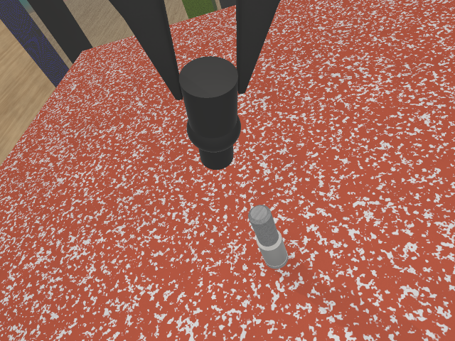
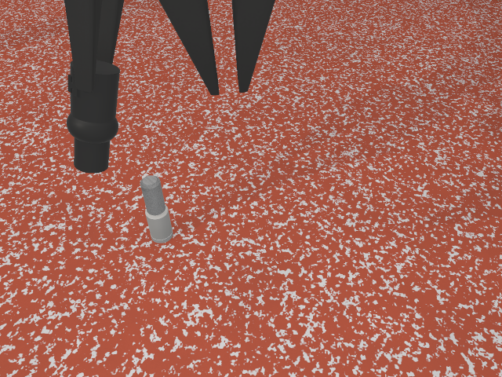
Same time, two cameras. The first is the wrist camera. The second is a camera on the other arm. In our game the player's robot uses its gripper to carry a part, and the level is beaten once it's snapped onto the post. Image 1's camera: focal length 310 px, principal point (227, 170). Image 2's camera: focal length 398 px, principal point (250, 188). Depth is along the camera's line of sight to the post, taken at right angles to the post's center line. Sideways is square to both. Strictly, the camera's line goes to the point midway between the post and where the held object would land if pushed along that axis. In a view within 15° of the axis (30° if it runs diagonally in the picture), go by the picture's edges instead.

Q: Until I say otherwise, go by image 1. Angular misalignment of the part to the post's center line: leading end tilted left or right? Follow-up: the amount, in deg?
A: left, 11°
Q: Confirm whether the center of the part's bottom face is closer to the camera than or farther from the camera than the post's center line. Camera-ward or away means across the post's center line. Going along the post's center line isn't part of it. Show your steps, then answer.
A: Image 1: leading end at (216, 155), post at (258, 212)
Image 2: leading end at (91, 165), post at (149, 180)
Let g be the gap along the axis, d the offset away from image 1's camera, and s the offset to the right in image 1
s ≈ -10.0 mm
In image 1 it looks 41.5 mm out along the axis: 0.58 g + 0.81 d + 0.04 s = 41.5
In image 2 it looks -33.4 mm across the axis (right is positive): -0.99 d + 0.14 s = -33.4
Solving: g = 27.1 mm, d = 32.3 mm
So: farther
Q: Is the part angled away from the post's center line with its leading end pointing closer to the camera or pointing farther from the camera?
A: farther
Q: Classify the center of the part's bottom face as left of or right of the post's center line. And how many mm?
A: left, 10.0 mm
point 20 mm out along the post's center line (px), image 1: (251, 193)
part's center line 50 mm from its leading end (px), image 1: (210, 98)
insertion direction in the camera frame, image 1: [0.28, 0.65, 0.71]
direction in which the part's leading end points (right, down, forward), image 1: [0.03, 0.51, 0.86]
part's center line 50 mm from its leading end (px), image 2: (94, 90)
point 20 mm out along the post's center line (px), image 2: (144, 158)
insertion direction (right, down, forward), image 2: [-0.01, 0.72, 0.69]
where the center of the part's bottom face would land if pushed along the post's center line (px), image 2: (101, 195)
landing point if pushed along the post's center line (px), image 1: (229, 182)
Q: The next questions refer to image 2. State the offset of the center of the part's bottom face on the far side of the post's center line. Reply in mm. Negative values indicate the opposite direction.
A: -2.7
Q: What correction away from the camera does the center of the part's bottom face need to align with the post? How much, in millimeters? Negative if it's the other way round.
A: 2.7
